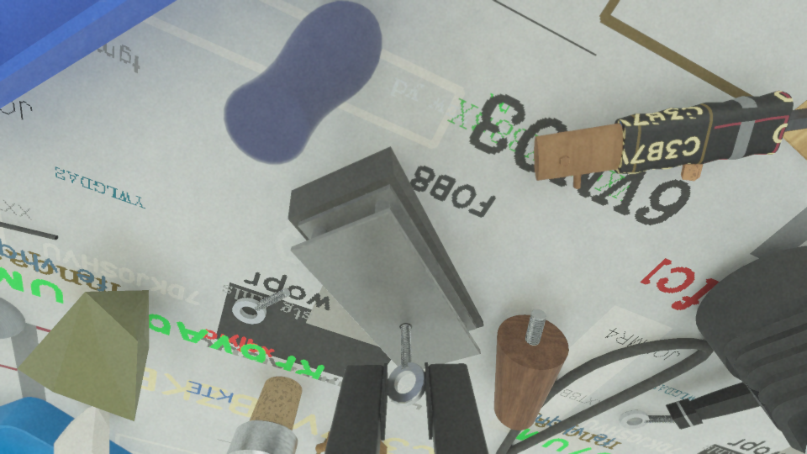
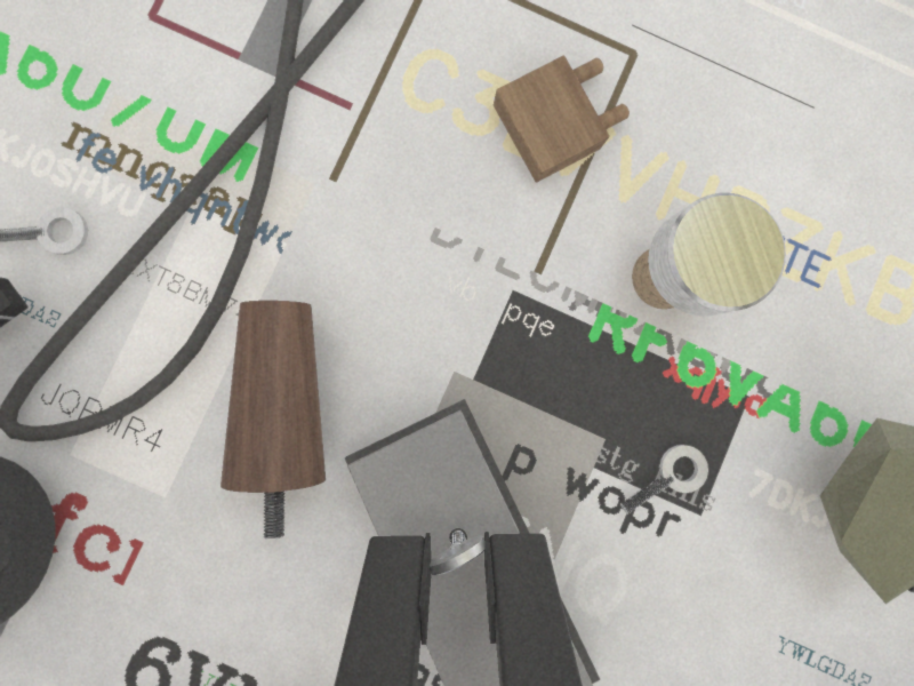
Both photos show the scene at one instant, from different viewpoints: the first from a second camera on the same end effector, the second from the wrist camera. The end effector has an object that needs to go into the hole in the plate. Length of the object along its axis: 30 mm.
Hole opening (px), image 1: [405, 326]
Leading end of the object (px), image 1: [405, 327]
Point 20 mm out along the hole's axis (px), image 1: [406, 374]
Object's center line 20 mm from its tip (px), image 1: [406, 374]
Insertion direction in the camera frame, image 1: [0.00, -0.64, 0.77]
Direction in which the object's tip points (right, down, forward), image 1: [0.00, -0.64, 0.77]
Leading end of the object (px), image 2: [458, 537]
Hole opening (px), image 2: [458, 537]
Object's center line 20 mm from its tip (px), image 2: [457, 552]
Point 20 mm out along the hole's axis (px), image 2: [457, 552]
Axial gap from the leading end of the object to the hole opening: 0.2 mm
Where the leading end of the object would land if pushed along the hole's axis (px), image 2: [458, 537]
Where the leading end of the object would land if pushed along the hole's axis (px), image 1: [405, 326]
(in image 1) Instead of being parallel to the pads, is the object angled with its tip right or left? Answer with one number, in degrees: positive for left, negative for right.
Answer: 0
